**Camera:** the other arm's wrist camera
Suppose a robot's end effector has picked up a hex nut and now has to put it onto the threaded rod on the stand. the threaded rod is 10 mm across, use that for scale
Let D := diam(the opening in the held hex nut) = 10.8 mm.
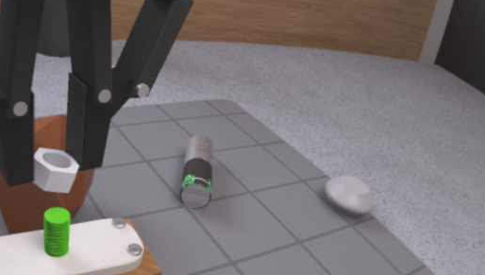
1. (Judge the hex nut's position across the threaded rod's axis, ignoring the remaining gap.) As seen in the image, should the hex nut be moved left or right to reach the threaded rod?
Right
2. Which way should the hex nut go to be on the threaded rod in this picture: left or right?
right
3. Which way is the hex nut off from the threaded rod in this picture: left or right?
left
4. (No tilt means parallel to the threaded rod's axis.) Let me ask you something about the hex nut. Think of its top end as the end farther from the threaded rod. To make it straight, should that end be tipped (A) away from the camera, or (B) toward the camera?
B
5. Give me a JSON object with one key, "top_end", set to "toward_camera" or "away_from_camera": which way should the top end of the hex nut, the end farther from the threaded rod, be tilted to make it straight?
{"top_end": "toward_camera"}
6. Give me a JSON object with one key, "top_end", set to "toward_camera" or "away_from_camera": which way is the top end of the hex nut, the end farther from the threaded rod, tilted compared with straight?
{"top_end": "away_from_camera"}
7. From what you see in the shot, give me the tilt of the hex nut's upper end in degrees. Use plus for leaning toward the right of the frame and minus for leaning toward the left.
15°
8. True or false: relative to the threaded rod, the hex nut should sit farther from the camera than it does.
False
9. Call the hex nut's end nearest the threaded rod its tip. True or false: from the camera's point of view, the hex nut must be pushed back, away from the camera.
False
